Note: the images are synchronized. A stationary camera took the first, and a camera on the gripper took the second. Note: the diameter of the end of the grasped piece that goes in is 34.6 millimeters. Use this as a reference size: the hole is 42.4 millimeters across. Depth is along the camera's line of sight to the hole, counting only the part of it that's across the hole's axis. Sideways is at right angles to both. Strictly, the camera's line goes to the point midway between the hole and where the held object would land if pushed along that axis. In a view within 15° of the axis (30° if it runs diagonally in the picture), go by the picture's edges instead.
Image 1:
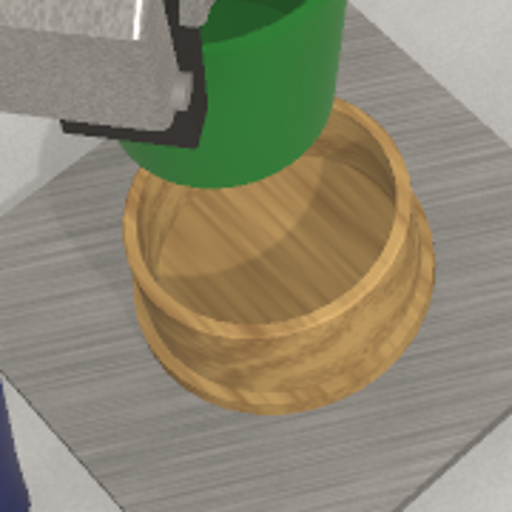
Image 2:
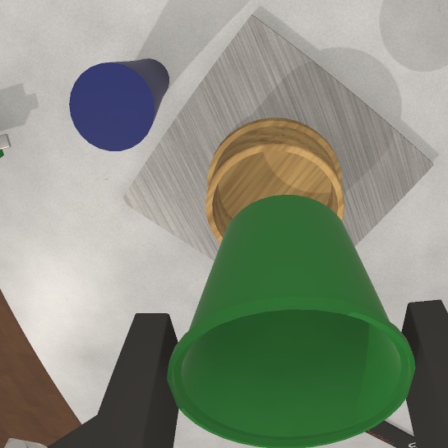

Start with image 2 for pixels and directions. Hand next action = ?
Tilt the grasped piece's rear end 4° closer to the camera, pivoting on its leading end. Move the grasped piece 2.9 mm left and 3.3 mm farther from the camera. Then push it straight in.
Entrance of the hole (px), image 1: (267, 207)
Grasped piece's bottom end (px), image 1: (221, 90)
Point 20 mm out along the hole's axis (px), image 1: (248, 142)
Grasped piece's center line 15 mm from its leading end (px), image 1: (212, 36)
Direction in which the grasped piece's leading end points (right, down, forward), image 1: [-0.07, 0.62, 0.79]
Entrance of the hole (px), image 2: (275, 210)
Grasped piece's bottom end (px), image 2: (285, 249)
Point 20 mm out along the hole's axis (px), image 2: (275, 241)
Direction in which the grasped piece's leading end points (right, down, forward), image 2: [0.00, -0.52, 0.85]
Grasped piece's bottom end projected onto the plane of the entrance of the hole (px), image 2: (283, 201)
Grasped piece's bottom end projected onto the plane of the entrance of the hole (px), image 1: (250, 189)
